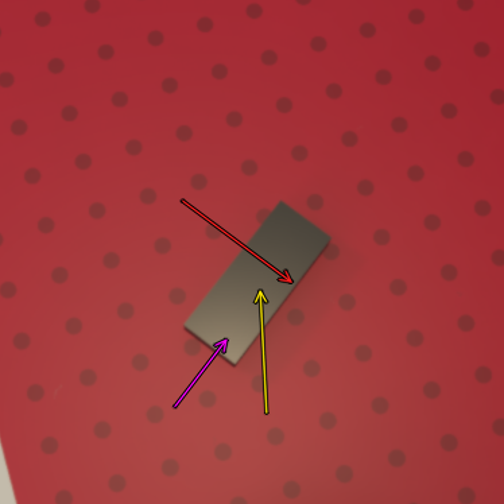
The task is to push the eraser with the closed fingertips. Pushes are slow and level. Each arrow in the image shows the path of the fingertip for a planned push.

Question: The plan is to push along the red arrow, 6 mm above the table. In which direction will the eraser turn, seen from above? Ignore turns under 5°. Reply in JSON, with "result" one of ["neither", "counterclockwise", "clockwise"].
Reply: {"result": "clockwise"}
